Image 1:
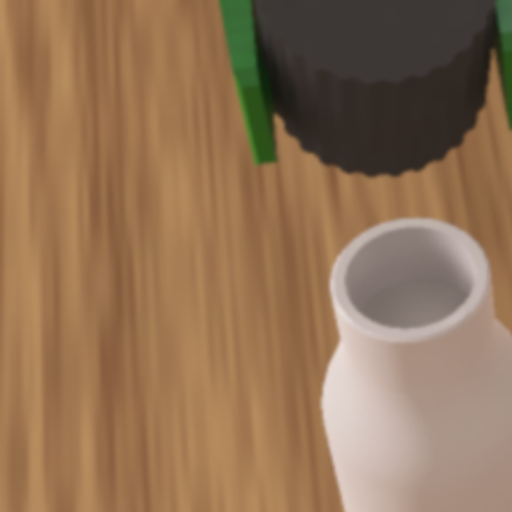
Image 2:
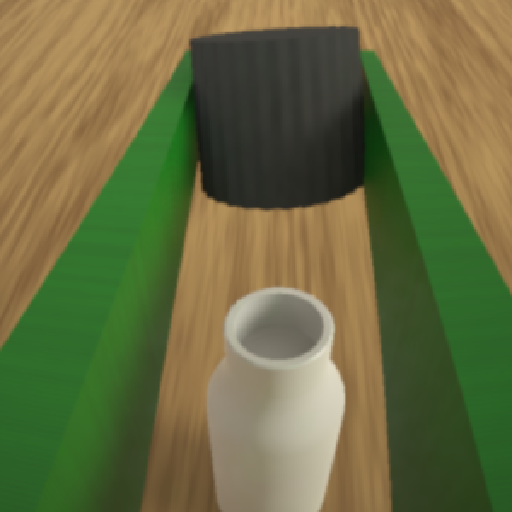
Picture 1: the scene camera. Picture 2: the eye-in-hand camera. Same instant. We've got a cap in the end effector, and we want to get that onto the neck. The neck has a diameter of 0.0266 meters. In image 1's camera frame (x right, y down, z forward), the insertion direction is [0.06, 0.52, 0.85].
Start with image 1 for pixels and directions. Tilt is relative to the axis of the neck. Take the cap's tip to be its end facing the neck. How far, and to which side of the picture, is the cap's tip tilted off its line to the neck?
4° to the left

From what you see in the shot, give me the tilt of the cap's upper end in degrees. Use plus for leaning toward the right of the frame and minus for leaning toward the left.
4°

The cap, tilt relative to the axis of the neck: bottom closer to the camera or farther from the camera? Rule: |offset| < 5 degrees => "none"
Farther

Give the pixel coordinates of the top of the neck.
(410, 276)

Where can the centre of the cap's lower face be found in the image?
(378, 74)

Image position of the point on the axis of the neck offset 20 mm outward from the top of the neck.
(397, 194)

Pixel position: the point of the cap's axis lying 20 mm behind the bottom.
(376, 5)

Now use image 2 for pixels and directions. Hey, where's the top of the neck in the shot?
(278, 325)

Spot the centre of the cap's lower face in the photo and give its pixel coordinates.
(283, 181)

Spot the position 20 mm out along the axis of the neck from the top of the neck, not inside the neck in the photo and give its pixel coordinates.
(280, 269)

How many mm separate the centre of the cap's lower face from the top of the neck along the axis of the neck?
45.1 mm

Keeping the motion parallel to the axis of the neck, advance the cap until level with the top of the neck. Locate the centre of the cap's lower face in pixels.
(279, 325)

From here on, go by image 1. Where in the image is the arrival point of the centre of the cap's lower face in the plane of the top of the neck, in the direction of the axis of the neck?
(409, 276)
